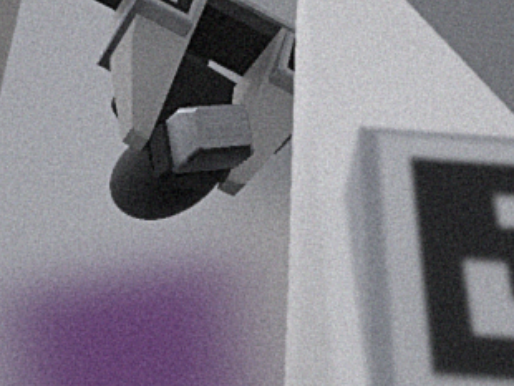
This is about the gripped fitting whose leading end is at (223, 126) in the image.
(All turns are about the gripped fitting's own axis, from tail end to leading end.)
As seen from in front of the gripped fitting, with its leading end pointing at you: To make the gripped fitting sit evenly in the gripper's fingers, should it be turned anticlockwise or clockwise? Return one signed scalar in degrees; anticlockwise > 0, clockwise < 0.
-32

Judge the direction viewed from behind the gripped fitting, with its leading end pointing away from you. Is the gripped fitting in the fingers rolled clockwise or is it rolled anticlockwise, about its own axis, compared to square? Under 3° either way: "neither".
Clockwise
